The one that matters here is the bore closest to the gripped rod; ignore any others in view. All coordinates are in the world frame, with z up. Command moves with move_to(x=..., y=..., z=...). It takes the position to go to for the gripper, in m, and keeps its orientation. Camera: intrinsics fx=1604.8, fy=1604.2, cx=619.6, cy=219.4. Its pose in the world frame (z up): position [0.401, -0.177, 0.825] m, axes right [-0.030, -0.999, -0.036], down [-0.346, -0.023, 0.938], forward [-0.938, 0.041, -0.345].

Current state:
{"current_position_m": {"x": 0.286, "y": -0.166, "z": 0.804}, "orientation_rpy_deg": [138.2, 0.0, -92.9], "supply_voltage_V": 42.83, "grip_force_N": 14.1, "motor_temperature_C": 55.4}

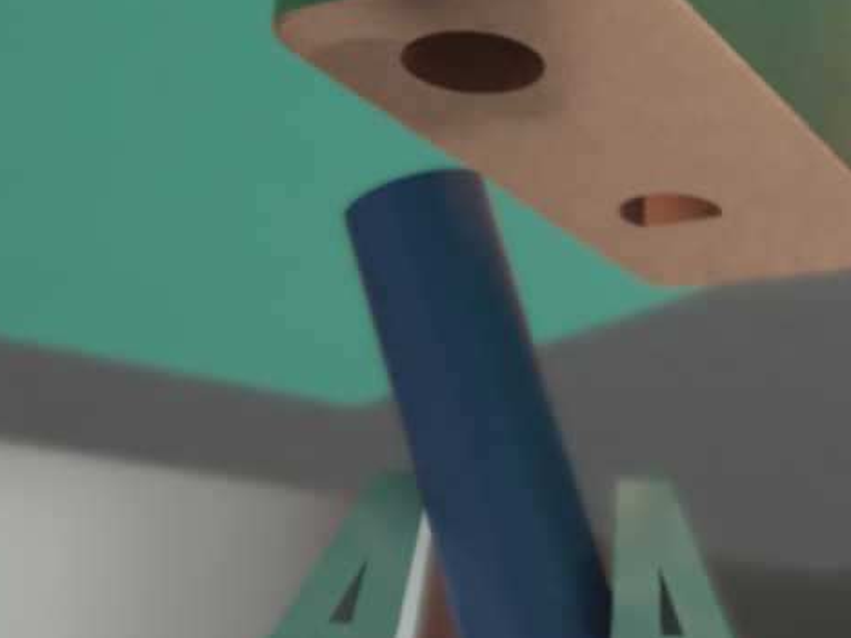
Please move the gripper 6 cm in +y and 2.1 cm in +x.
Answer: move_to(x=0.307, y=-0.106, z=0.804)
